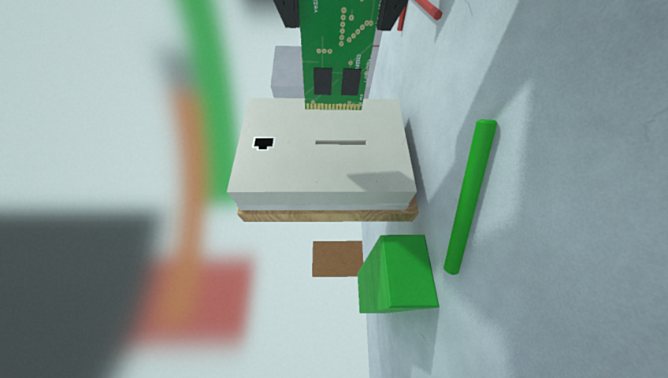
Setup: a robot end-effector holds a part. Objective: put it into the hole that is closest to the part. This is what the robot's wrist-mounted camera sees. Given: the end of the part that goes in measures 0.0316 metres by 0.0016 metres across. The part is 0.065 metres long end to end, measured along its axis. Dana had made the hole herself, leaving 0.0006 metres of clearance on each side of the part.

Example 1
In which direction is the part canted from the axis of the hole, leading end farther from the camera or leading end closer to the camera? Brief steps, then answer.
If it were straight, the part would be seen about 47° from end-on
It's seen about 53° from end-on
Its back end leans 53 - 47 = 6° farther from the camera, so its leading end points closer to the camera
Final answer: closer

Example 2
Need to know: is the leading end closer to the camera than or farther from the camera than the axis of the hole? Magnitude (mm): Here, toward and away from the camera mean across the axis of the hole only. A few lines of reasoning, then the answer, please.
Leading end at [333, 109], hole at [341, 142]
Gap along the axis ≈ 26.0 mm
Pushed straight in, it lands at [332, 139]
Its miss has a component of 2.3 px farther from the camera
Scale that way ≈ 1.19 px/mm
Offset = 2.3 / 1.19 = 1.9 mm
Final answer: farther, 1.9 mm

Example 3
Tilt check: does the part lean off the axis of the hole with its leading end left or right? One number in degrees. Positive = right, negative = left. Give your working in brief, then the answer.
Leading end at [333, 109]
30 mm back along its center line: [336, 53]
If it were straight, that would be at [334, 57]
The difference has a component of 2.0 px right
At about 2.22 px/mm, that's 2.0 / 2.22 = 0.9 mm
Its back end leans asin(0.9 / 30) = 2° that way, so its leading end points left
Final answer: -2

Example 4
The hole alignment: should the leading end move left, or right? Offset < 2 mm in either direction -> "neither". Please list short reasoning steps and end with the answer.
Leading end at [333, 109], hole at [341, 142]
Gap along the axis ≈ 26.0 mm
Pushed straight in, it lands at [332, 139]
Its miss has a component of 8.4 px left
Scale that way ≈ 1.53 px/mm
Offset = 8.4 / 1.53 = 5.5 mm
Final answer: right

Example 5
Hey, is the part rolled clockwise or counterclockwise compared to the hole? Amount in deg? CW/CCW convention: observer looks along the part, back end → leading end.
counterclockwise, 2°

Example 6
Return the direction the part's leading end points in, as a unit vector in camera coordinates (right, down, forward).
[-0.05, 0.56, 0.83]
